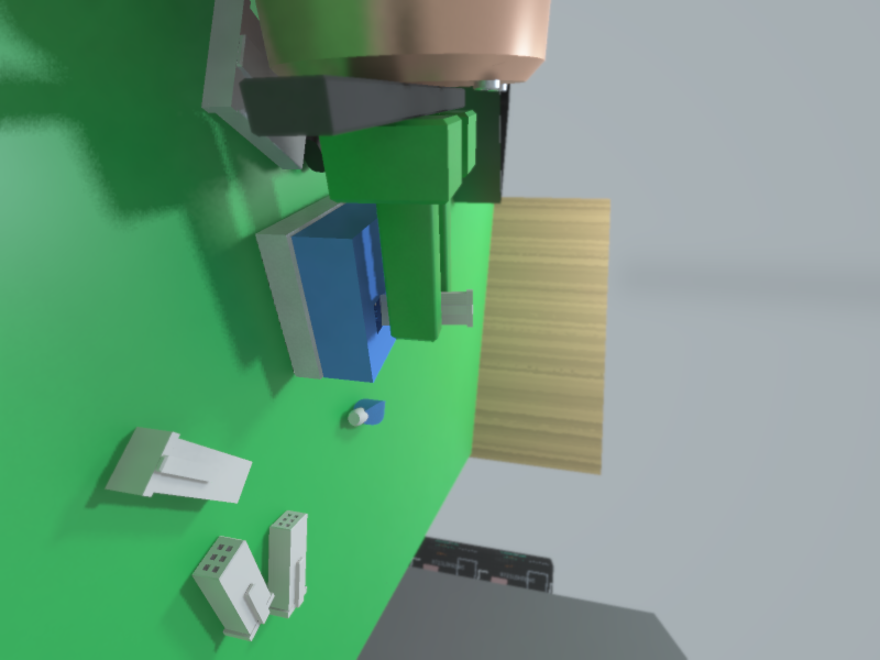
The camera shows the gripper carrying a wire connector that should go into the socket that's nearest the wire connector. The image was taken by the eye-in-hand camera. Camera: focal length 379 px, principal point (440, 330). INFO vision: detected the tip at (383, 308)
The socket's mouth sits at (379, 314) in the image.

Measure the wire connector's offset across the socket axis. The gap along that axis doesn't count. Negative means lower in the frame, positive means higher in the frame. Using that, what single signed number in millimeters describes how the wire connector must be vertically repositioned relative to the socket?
-1.9 mm

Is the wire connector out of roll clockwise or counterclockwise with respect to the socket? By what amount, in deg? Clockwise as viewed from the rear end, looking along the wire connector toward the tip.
clockwise, 21 degrees

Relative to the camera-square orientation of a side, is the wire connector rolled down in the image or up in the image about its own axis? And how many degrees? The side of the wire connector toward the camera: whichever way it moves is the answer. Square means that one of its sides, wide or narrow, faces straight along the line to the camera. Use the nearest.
down, 7 degrees

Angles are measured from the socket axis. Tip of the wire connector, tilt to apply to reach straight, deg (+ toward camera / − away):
-5°

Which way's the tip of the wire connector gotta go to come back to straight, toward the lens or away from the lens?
Away

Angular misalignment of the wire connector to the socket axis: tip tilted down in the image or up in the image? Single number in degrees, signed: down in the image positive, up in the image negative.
5

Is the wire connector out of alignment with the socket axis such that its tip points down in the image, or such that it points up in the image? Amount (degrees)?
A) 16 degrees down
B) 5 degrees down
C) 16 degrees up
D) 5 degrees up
B

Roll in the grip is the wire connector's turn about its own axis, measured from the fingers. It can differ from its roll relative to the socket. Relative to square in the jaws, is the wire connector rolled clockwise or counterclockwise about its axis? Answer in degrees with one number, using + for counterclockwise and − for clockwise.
-21

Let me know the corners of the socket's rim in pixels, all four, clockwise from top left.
(382, 294), (385, 321), (377, 334), (373, 305)

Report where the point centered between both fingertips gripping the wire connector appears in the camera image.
(423, 320)

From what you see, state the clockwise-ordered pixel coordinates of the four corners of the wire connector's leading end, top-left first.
(379, 294), (384, 292), (386, 321), (381, 325)

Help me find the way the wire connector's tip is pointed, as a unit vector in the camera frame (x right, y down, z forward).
[-1.00, 0.01, 0.08]

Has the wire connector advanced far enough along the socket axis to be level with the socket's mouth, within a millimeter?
yes

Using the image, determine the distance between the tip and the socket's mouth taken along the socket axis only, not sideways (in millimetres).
0.8 mm

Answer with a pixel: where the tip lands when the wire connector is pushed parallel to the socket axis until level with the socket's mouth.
(380, 308)

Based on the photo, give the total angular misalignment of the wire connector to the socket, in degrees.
7 degrees
